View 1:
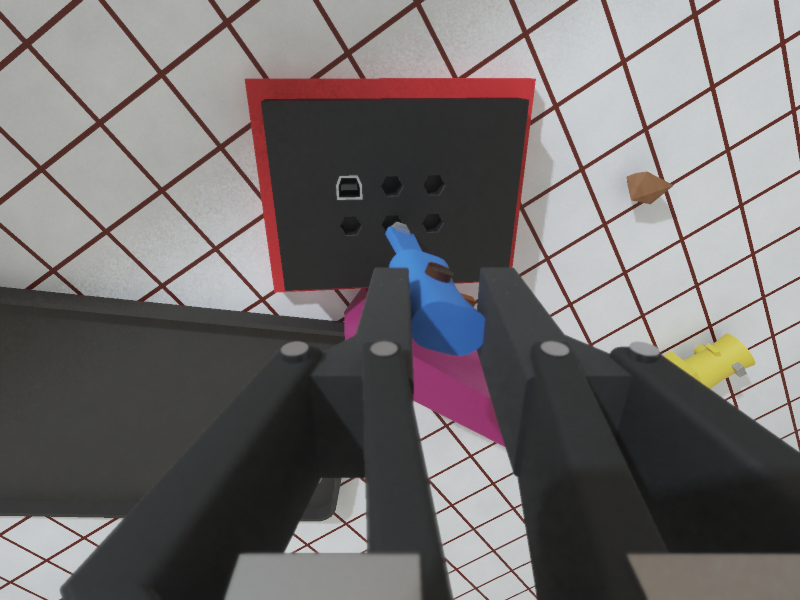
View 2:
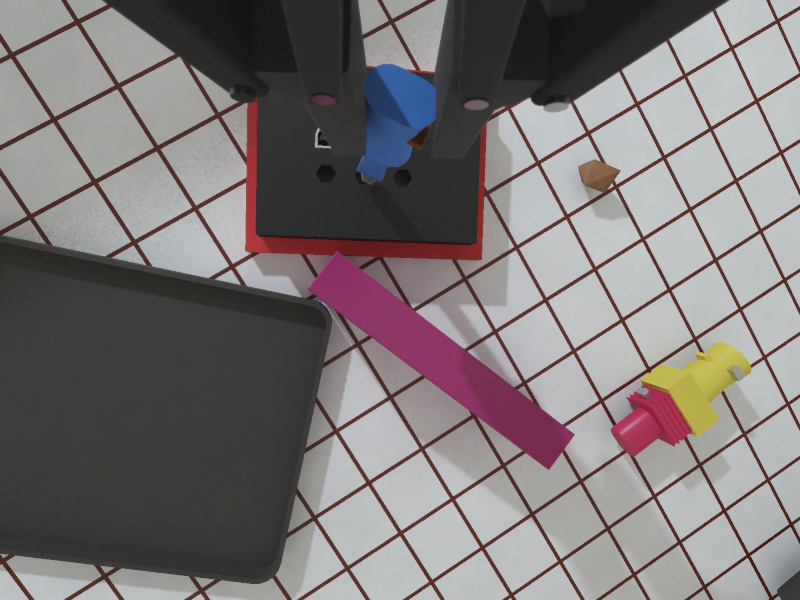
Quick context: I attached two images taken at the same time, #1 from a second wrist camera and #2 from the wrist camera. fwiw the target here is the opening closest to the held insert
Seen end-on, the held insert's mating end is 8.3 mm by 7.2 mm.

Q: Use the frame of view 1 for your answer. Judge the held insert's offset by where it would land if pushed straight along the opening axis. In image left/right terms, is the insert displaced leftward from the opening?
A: No
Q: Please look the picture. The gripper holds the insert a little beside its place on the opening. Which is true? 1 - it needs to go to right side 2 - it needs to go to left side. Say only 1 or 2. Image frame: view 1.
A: 2
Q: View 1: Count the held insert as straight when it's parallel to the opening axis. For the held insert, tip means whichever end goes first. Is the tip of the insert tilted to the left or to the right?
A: The tip is tilted to the left.
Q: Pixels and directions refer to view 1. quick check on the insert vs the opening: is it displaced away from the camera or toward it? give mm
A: away from the camera, 1.5 mm
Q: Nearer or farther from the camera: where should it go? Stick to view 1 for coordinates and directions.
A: nearer
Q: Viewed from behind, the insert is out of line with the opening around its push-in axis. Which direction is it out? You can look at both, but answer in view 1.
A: Clockwise
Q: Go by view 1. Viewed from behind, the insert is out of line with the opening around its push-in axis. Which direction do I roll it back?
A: Counterclockwise
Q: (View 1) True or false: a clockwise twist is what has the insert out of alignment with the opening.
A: True
